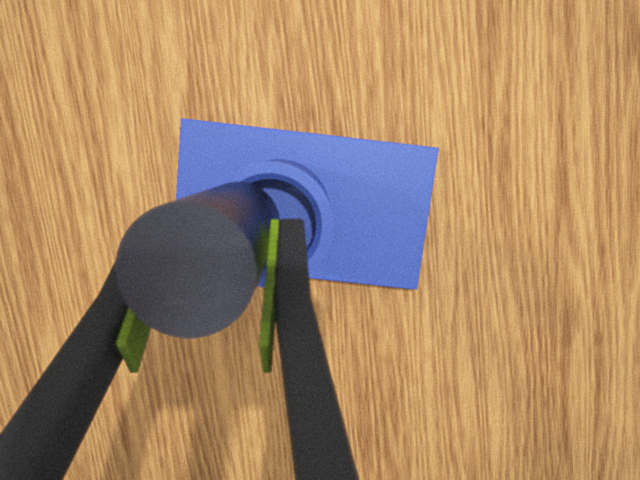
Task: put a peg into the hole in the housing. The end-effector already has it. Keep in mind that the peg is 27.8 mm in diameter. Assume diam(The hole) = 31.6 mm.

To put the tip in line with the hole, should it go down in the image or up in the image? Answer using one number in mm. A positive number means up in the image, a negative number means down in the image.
-1.1

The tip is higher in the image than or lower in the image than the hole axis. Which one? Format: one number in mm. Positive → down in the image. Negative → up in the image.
-1.1

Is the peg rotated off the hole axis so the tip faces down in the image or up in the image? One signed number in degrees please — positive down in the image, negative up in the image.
0.3

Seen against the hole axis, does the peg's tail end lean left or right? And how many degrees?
Right, 0.3 degrees

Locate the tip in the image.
(239, 222)

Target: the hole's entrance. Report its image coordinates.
(269, 226)

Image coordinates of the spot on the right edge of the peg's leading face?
(280, 222)

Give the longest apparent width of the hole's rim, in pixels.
94 px

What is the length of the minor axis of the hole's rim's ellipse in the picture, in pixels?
91 px

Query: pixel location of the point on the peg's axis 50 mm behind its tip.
(208, 251)

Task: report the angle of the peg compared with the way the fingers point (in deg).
33.6 degrees

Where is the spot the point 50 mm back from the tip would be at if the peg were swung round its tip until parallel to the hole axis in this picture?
(207, 251)

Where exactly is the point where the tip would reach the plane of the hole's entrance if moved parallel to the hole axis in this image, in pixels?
(239, 222)

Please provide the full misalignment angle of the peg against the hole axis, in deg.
0.4 degrees
